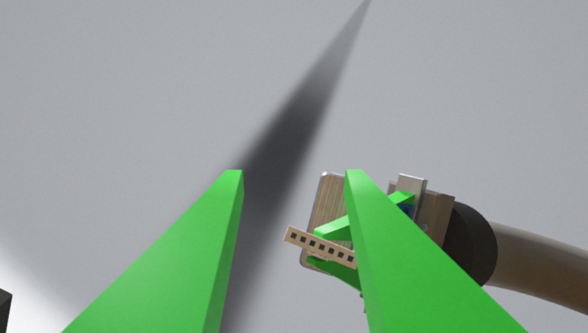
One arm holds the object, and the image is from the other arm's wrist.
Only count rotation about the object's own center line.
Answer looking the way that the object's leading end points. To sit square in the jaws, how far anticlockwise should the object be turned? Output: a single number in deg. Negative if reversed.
-6.8
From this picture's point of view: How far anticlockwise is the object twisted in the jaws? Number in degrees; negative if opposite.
-6.8
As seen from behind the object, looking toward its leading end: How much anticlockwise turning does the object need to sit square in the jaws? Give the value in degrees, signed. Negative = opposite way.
-6.8
